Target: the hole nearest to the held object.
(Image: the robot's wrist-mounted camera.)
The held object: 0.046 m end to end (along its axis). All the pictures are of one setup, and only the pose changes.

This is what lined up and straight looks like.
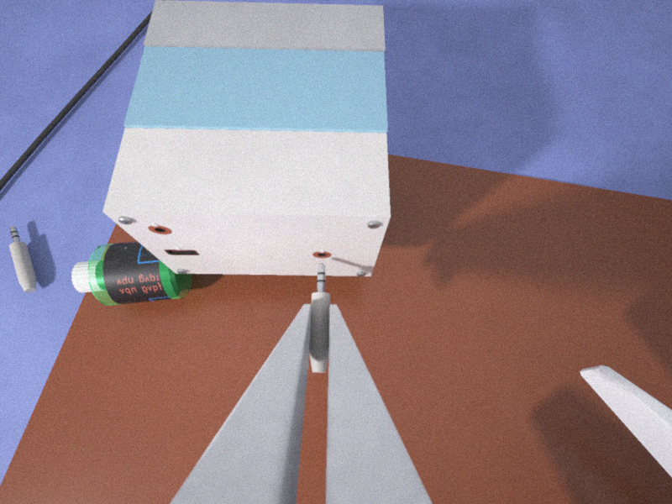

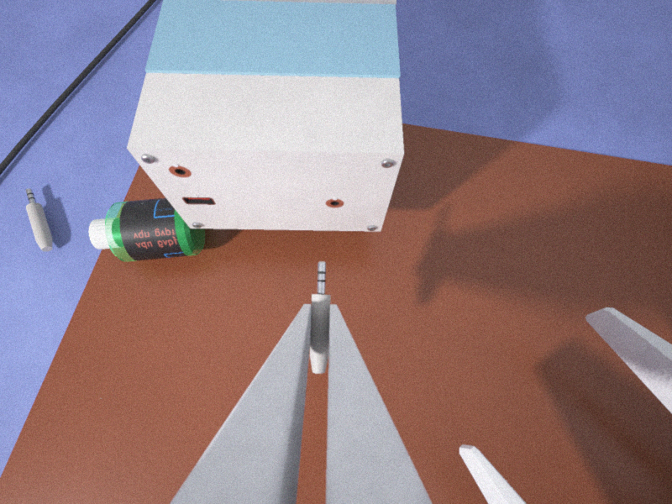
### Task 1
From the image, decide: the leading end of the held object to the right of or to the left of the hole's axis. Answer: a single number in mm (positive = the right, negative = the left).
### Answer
-5.2
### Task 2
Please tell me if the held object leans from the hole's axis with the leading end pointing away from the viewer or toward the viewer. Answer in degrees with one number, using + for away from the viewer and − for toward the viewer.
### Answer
-16
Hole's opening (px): (334, 203)
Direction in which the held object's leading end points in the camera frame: [0.03, -0.99, 0.10]

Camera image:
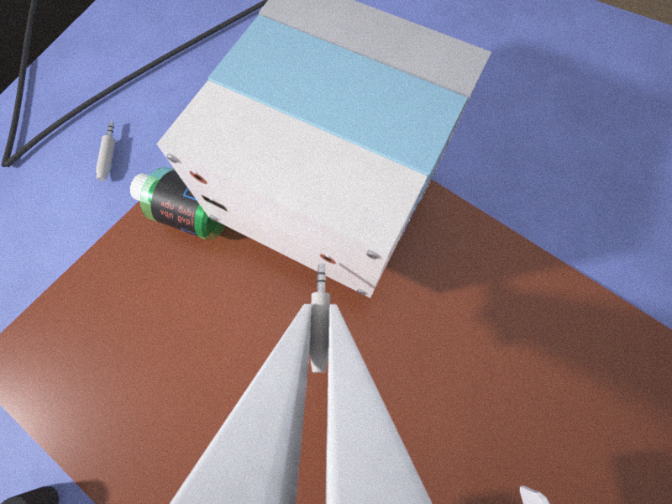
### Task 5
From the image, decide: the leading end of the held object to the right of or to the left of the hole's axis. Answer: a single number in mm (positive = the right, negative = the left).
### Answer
-1.2
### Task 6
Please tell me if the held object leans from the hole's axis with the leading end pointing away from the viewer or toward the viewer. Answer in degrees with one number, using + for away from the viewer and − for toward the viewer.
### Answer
7
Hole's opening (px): (327, 258)
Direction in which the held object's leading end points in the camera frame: [0.01, -0.93, 0.37]

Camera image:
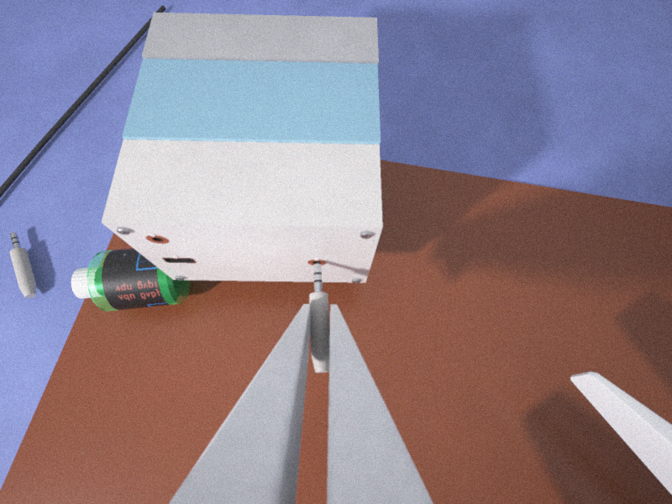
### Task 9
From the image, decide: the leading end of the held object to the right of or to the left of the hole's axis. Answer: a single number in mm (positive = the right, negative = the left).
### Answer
0.2
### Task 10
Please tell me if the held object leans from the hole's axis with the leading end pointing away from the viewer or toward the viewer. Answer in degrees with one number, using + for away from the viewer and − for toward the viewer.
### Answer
0
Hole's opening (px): (316, 262)
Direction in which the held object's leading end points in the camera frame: [-0.06, -0.93, 0.37]

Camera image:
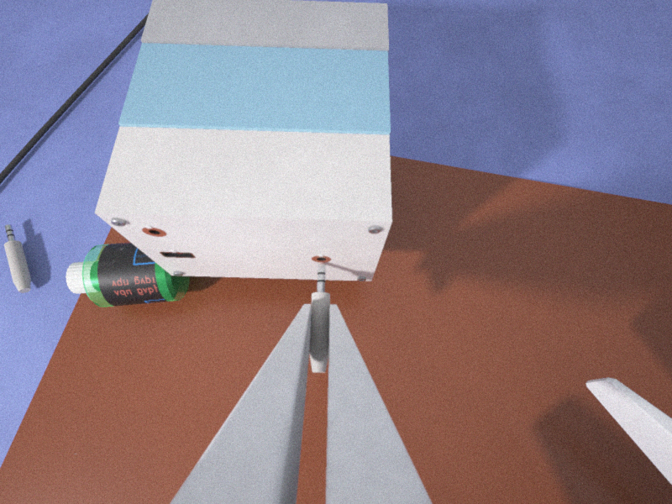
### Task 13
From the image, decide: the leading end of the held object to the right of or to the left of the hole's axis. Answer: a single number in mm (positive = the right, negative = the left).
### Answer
0.3
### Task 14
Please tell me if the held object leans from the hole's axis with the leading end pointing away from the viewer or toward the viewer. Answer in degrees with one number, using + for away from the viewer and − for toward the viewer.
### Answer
0
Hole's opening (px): (321, 259)
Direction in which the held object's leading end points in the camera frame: [0.01, -0.93, 0.37]
